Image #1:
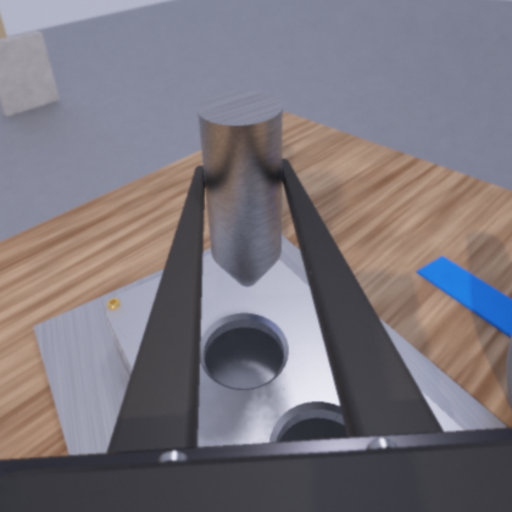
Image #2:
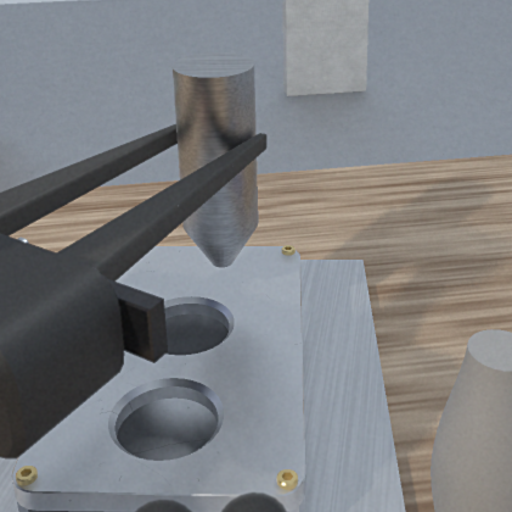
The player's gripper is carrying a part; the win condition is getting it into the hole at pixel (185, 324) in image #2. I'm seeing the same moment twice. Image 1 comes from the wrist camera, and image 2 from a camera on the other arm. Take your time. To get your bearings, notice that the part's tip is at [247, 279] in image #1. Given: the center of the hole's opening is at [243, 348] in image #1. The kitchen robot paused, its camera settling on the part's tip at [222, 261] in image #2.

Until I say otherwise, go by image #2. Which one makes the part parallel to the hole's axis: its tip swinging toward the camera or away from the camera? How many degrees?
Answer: Toward, 1 degree

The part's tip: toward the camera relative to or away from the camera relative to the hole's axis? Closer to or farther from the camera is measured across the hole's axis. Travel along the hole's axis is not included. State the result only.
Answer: Away
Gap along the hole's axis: 1.8 cm
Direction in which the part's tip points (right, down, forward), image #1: [0.06, 0.86, 0.50]
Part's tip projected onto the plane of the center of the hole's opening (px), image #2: [224, 300]
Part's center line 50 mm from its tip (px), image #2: [217, 148]
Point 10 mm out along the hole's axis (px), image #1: [242, 332]
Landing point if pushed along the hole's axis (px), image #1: [249, 309]
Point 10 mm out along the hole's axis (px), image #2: [184, 302]
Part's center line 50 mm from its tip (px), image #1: [243, 185]

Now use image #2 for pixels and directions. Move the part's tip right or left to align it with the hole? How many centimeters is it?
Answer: Left, 1.6 cm

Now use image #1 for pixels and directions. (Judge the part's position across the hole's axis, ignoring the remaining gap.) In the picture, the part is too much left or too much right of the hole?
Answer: Too much right

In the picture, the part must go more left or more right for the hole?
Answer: More left

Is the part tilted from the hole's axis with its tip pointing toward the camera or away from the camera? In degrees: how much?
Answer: Away, 1 degree
